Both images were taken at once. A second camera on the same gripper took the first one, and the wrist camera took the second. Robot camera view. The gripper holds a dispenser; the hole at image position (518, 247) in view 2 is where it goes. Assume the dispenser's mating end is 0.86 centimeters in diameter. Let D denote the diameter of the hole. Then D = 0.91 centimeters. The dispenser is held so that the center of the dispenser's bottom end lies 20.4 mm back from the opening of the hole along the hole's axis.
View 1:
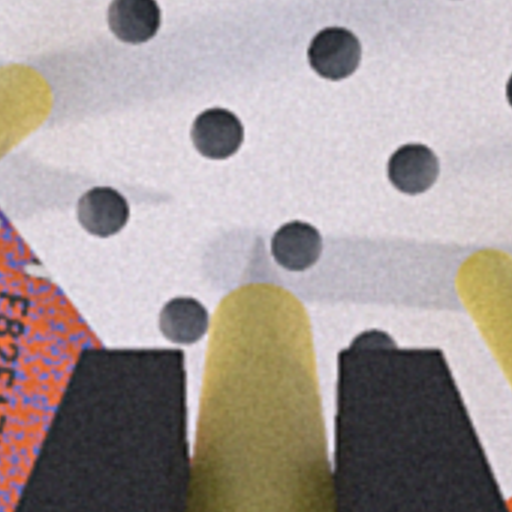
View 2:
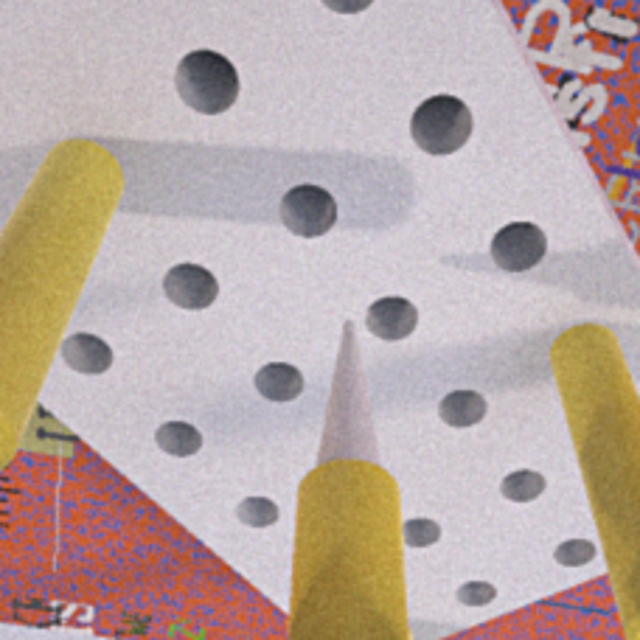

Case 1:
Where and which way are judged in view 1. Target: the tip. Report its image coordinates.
(259, 242)

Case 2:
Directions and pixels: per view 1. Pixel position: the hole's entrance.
(102, 211)

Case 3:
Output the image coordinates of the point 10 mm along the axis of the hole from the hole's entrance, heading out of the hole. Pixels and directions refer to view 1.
(92, 228)

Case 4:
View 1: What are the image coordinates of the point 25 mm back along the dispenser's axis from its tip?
(260, 302)

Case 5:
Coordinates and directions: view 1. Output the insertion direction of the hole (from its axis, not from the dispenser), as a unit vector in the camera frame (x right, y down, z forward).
[0.00, -0.18, 0.98]

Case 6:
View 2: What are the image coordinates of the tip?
(349, 325)

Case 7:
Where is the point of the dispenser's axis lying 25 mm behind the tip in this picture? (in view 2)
(348, 442)

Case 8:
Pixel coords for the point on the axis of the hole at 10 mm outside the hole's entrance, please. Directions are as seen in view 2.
(527, 280)

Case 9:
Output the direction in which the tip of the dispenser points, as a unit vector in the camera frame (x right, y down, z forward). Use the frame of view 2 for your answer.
[0.00, -0.66, 0.75]

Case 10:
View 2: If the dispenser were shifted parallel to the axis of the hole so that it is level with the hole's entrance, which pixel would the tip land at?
(349, 252)

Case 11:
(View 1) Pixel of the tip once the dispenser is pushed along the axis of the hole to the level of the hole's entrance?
(259, 206)
